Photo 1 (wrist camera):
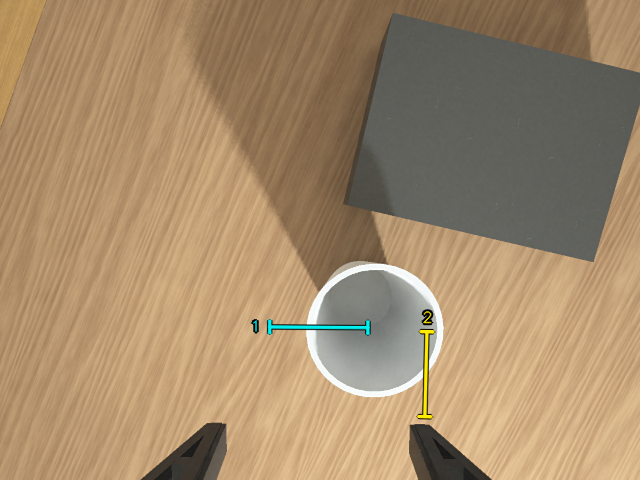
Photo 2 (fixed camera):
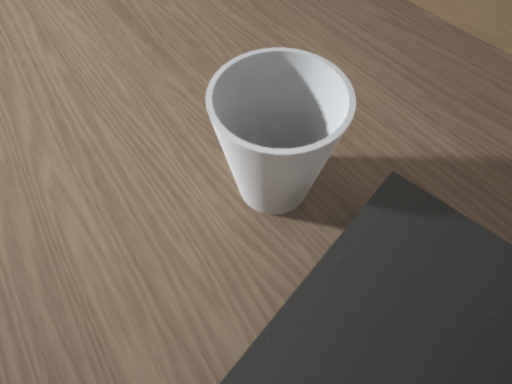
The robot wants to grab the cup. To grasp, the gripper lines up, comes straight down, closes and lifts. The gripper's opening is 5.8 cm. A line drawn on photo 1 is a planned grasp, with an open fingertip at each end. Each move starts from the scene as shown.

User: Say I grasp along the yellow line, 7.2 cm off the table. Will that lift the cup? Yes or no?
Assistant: No

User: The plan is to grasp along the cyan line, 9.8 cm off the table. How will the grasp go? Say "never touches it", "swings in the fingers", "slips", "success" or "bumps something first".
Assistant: never touches it
